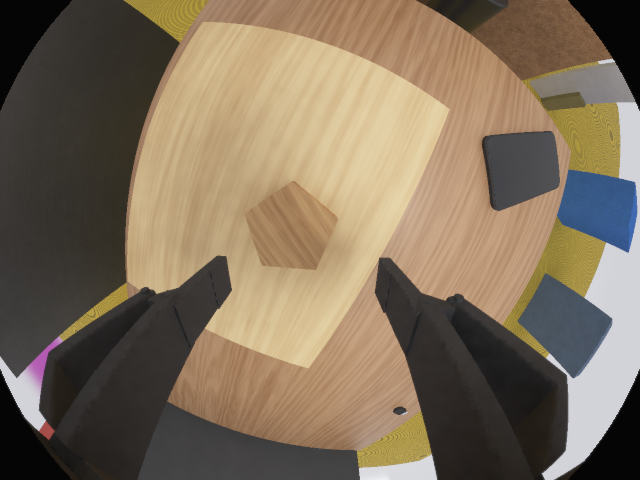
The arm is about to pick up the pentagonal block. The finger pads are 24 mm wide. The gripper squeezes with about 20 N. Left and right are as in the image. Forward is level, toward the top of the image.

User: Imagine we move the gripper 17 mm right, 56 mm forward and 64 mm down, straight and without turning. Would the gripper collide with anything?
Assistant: Yes.
